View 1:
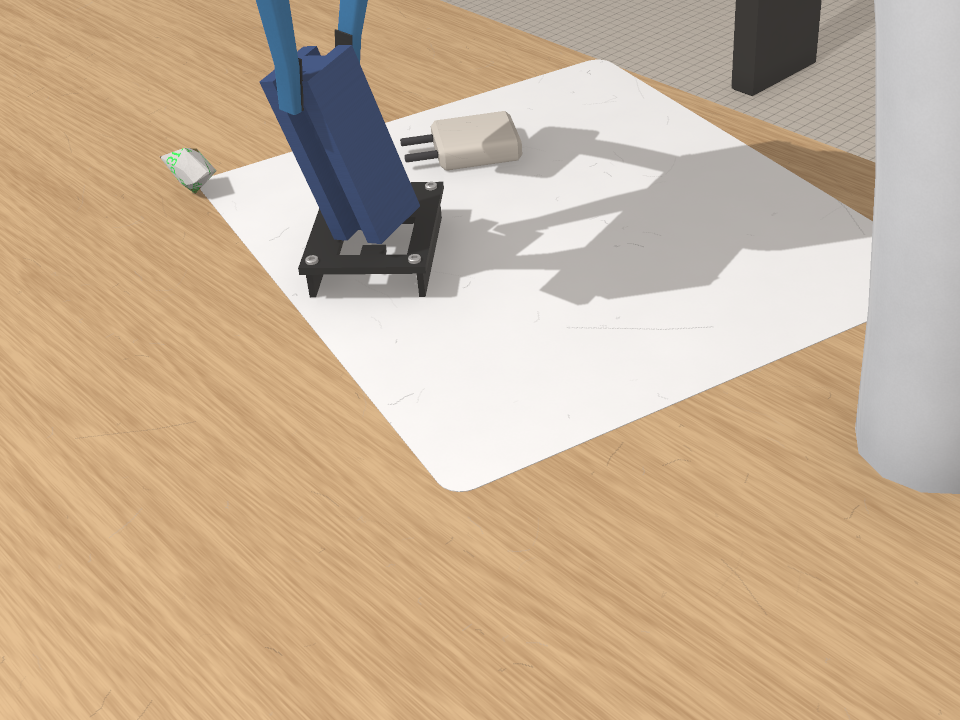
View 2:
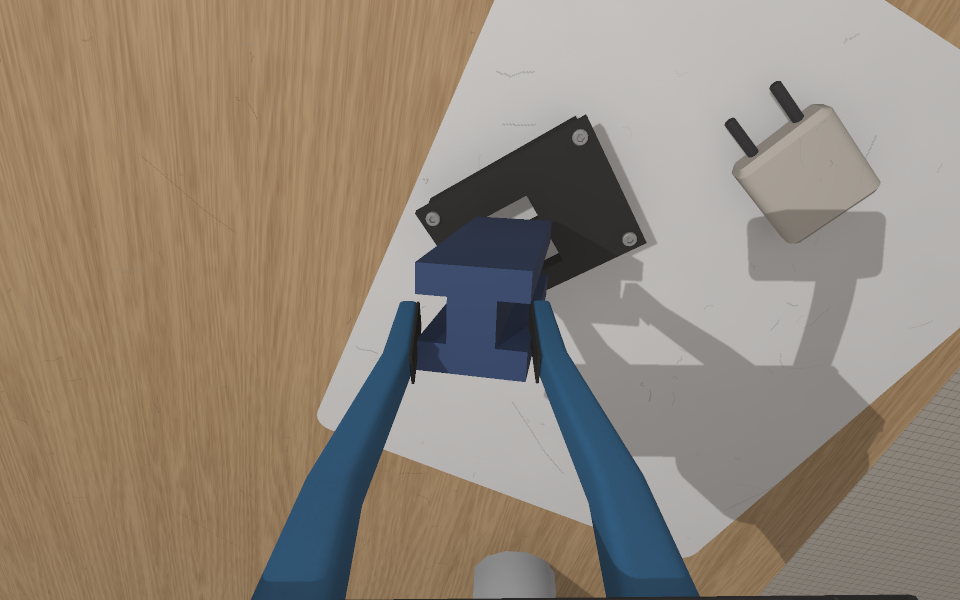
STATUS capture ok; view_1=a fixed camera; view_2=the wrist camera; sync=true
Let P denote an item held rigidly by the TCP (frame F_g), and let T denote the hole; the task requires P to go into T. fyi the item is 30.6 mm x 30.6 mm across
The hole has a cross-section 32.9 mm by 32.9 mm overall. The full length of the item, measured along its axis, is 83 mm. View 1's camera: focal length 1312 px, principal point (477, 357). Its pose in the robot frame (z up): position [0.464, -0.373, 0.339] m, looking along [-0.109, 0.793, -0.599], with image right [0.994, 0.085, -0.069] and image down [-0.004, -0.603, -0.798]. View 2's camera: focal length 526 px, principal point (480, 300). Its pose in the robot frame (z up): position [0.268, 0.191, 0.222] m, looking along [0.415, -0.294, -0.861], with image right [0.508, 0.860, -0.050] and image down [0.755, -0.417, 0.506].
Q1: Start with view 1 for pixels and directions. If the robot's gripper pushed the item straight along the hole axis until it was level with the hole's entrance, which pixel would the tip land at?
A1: (378, 235)
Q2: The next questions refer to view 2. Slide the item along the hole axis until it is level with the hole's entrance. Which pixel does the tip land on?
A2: (511, 248)
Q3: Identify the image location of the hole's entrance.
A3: (510, 246)
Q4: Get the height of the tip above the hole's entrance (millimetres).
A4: 7.1
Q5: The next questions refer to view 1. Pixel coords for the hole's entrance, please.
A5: (376, 235)
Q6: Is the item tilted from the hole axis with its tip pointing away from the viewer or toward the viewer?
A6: Toward
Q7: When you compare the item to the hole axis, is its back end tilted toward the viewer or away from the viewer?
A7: Away
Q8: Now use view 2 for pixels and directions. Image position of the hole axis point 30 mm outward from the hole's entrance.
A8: (510, 280)
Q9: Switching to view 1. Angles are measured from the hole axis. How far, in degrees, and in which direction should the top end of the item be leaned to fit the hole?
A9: 15° to the right
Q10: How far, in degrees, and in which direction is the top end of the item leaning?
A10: 15° to the left
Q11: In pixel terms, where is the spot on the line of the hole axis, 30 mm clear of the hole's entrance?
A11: (369, 179)
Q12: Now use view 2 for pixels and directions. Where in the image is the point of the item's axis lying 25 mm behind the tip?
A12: (503, 270)
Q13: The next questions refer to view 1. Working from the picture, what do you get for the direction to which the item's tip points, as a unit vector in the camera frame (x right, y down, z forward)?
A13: [0.33, 0.77, 0.55]
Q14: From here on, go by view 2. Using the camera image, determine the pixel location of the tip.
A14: (511, 255)
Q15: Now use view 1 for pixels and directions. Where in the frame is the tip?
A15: (377, 222)
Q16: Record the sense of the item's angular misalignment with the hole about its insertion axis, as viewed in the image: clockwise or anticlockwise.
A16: clockwise
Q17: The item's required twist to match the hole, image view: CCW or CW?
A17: CCW
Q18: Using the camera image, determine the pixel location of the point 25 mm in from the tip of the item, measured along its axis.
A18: (356, 177)
